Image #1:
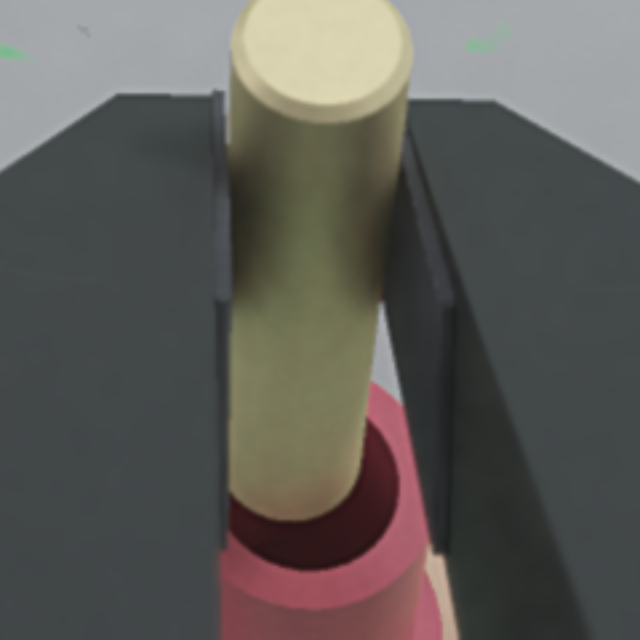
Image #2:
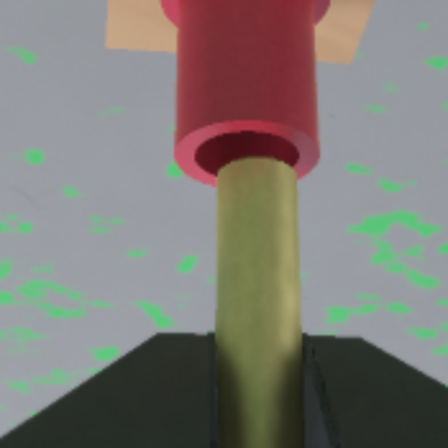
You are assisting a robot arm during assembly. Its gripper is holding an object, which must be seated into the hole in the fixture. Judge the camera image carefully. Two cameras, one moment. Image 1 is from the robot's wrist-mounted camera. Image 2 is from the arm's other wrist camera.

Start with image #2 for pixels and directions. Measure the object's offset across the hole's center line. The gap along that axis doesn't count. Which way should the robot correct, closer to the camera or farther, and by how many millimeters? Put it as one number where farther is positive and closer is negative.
-0.7 mm

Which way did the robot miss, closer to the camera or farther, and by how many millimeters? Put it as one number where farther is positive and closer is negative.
+0.7 mm

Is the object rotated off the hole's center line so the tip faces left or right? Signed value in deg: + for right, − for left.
0.2
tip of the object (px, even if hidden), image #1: [287, 456]
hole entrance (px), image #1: [305, 479]
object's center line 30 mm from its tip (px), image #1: [312, 157]
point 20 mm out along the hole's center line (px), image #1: [321, 295]
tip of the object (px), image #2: [256, 172]
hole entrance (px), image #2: [246, 156]
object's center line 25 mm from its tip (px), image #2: [259, 412]
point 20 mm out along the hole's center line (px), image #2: [248, 343]
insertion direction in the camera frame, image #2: [0.03, -0.86, 0.51]
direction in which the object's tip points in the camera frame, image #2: [0.03, -0.86, 0.51]
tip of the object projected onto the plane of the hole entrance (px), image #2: [256, 160]
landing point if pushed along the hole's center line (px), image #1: [286, 467]
